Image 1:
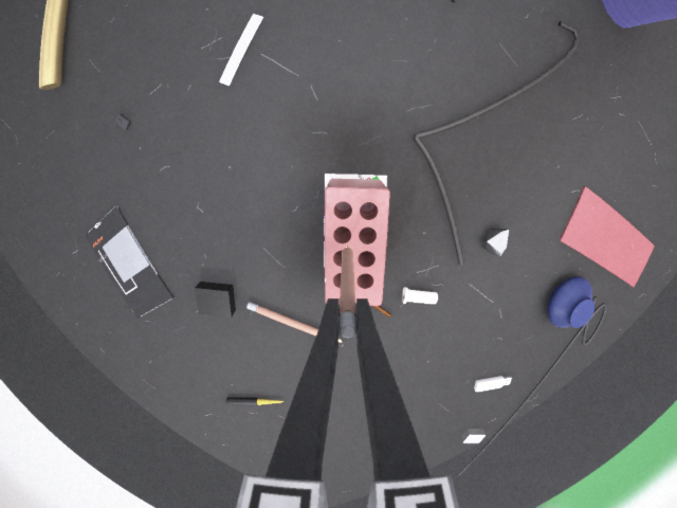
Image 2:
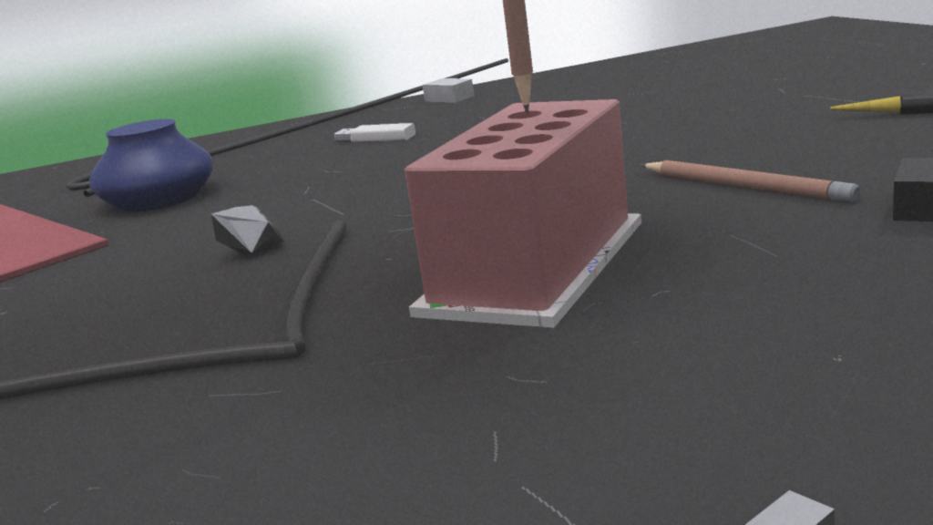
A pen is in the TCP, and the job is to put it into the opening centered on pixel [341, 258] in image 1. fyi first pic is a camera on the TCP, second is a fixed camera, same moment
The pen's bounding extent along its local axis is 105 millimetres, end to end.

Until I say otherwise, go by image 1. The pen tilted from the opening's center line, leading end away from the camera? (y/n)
Yes
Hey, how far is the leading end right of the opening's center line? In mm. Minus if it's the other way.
4
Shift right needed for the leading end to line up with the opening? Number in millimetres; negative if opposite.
-4
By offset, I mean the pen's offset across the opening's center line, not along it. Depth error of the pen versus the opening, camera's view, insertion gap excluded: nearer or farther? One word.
nearer
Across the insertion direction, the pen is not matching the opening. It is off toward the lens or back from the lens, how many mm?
Toward the lens, 12 mm.
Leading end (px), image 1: (347, 246)
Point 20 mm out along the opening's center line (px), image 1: (341, 270)
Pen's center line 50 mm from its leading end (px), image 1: (347, 275)
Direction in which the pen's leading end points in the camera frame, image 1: [0.00, -0.33, 0.94]
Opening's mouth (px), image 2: (552, 125)
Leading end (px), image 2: (527, 114)
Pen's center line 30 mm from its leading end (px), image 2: (516, 24)
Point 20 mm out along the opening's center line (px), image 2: (546, 68)
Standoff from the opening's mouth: 7 mm
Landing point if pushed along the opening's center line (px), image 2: (529, 135)
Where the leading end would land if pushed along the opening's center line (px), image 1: (347, 242)
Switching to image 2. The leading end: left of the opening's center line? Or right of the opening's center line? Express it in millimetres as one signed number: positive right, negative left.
-8
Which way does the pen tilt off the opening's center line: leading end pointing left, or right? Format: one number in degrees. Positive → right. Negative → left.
0.5
